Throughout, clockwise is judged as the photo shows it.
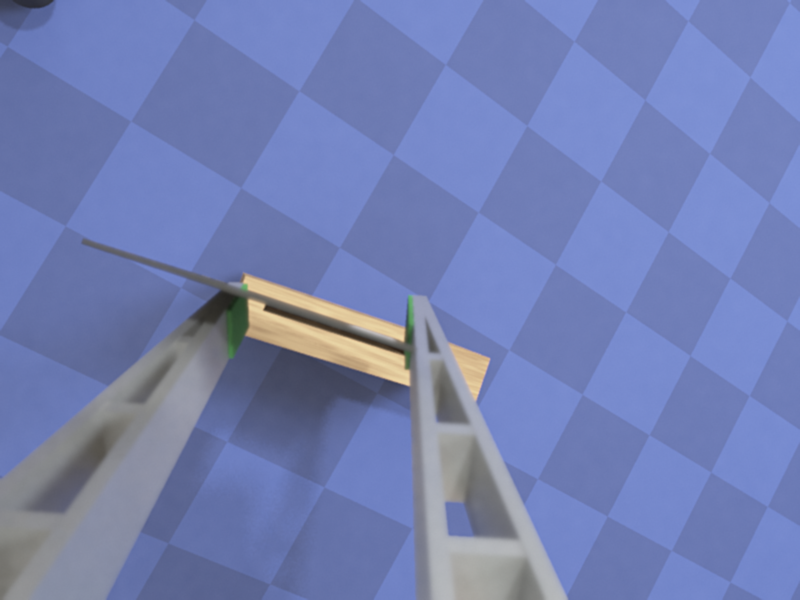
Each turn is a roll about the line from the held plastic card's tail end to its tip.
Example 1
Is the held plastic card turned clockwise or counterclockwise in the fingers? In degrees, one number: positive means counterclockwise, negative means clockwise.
-14

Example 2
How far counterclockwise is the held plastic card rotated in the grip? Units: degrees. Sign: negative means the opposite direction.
-14
